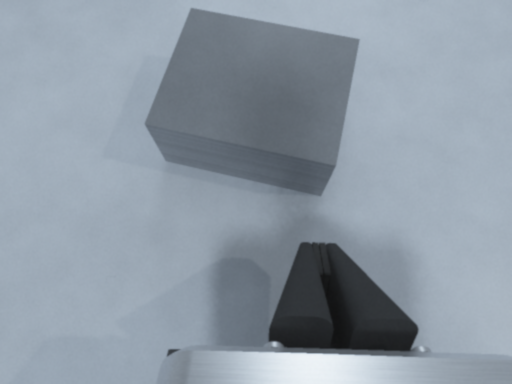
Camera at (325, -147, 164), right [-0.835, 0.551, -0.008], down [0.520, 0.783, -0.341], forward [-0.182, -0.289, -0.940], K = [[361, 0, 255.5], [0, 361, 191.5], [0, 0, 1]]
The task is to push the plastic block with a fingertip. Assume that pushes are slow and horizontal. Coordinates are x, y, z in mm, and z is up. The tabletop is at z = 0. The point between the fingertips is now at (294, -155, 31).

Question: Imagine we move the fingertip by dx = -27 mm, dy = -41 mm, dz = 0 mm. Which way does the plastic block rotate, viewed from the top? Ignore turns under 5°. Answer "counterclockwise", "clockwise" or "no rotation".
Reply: counterclockwise

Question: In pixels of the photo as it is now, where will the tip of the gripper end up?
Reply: (309, 135)

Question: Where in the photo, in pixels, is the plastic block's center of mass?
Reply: (257, 103)

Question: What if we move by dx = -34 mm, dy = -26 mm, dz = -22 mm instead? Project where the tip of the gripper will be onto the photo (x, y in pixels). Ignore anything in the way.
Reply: (334, 176)

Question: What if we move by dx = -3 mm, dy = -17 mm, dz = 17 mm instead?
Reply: (300, 199)

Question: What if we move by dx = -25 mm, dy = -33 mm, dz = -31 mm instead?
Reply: (306, 181)

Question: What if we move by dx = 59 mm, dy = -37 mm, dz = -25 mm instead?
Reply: (145, 268)

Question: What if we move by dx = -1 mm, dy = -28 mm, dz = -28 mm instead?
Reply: (271, 213)

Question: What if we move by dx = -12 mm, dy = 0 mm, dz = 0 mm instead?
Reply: (341, 238)
